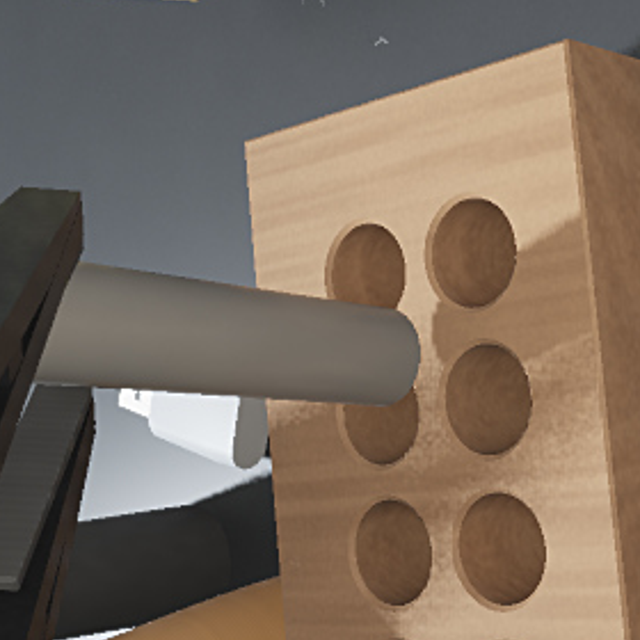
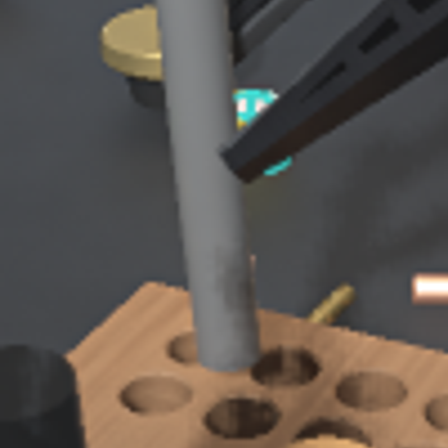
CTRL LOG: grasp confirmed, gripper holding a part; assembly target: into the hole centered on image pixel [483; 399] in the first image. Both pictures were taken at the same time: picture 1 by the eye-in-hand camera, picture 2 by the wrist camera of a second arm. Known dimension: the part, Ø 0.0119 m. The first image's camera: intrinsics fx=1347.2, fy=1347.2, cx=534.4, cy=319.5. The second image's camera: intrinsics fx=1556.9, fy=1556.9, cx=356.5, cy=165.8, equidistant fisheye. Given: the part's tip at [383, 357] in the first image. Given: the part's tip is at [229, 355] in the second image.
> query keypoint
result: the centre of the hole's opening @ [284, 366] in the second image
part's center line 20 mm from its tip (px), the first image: [257, 343]
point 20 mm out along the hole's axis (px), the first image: [364, 407]
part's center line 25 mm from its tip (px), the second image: [215, 232]
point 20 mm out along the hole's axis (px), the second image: [282, 275]
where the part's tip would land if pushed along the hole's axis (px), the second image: [230, 384]
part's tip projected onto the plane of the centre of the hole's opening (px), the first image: [419, 356]
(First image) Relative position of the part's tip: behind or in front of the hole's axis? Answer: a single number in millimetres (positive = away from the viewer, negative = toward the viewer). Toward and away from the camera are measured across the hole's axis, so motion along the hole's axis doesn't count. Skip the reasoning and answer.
10.0
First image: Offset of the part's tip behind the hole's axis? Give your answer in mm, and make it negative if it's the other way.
10.0
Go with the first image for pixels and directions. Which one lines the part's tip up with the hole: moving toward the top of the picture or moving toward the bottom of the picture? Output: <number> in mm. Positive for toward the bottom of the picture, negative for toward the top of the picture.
5.6
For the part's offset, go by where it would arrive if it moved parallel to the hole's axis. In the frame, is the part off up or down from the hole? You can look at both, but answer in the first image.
up
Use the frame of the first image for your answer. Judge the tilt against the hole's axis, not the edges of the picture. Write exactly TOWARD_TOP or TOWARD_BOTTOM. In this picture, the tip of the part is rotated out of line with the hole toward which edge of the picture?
TOWARD_BOTTOM
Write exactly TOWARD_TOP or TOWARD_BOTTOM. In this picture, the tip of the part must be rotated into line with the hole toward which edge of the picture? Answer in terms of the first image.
TOWARD_TOP
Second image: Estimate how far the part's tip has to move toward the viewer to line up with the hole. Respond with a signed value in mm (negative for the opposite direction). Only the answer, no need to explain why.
-5.6
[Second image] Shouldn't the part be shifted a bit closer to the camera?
No
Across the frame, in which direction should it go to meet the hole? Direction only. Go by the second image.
right
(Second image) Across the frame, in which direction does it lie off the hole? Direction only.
left
